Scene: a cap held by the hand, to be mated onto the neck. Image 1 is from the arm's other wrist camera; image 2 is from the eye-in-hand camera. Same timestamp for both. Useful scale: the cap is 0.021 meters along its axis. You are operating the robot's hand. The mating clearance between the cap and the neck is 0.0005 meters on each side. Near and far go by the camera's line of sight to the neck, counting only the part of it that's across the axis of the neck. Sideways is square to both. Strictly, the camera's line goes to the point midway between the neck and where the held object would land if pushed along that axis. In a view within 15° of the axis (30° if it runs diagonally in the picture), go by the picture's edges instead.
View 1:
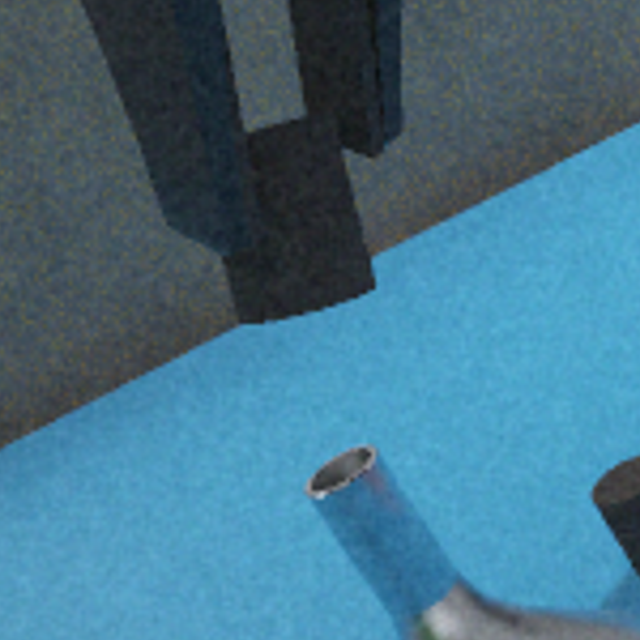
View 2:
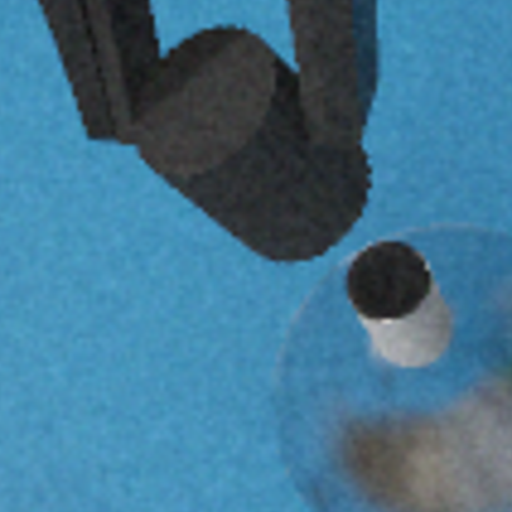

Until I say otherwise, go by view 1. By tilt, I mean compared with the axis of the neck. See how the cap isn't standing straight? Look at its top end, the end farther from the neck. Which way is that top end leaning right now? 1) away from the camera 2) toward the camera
1
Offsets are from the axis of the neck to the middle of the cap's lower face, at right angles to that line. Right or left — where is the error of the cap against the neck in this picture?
Right
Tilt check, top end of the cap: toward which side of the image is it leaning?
Right
